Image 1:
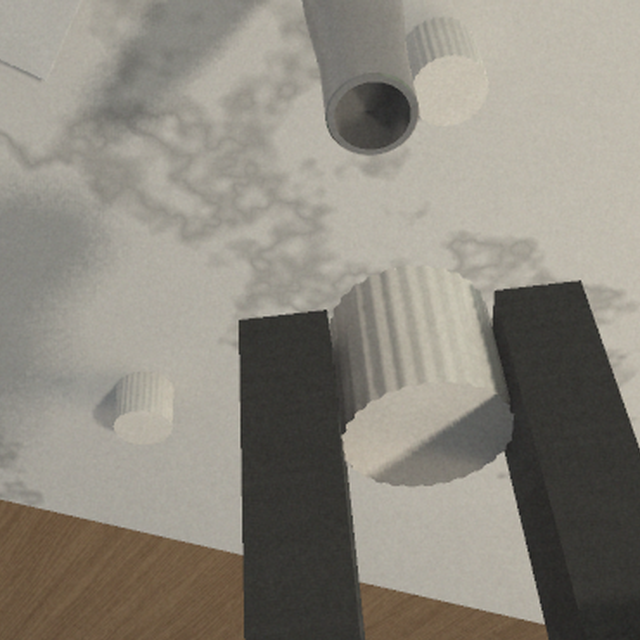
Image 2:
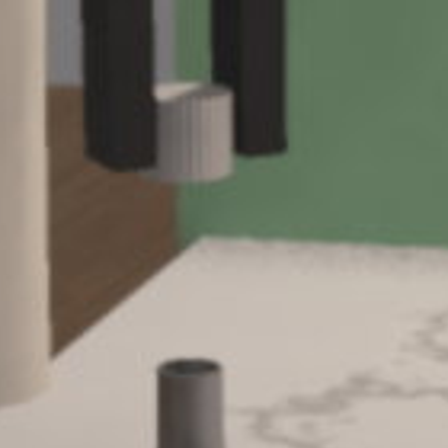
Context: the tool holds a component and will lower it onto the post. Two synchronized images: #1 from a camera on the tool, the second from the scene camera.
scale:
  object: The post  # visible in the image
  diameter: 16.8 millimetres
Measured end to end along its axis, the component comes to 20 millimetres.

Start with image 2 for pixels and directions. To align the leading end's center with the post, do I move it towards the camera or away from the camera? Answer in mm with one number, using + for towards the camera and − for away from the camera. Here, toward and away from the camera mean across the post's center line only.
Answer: -0.2
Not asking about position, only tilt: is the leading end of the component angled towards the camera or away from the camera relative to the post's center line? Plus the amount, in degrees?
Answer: Towards, 0.1°
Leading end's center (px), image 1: (408,324)
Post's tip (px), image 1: (372,116)
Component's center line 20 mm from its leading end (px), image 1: (428,435)
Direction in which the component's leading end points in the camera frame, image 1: [-0.12, -0.79, 0.61]
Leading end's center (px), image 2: (185,172)
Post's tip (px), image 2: (189,366)
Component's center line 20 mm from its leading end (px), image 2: (184,93)
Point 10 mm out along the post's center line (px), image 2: (188,329)
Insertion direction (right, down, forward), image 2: [0.07, 0.96, 0.26]
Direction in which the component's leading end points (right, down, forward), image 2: [0.07, 0.96, 0.25]
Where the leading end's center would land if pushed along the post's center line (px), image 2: (189,367)
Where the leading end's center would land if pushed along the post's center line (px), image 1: (372,117)
